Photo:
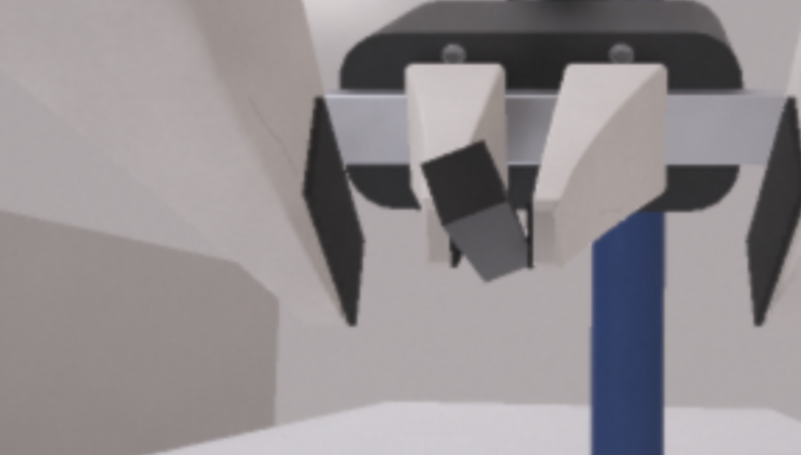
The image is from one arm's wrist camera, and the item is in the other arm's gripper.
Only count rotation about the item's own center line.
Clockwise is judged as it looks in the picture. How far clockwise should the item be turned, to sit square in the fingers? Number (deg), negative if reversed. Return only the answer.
+22
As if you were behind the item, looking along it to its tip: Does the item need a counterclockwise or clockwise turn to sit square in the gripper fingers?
counterclockwise
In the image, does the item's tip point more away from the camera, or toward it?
toward
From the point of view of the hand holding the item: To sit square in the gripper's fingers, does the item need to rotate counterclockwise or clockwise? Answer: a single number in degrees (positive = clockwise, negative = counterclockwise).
-22
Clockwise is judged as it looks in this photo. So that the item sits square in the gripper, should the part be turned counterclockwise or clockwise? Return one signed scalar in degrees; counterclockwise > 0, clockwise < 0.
-22
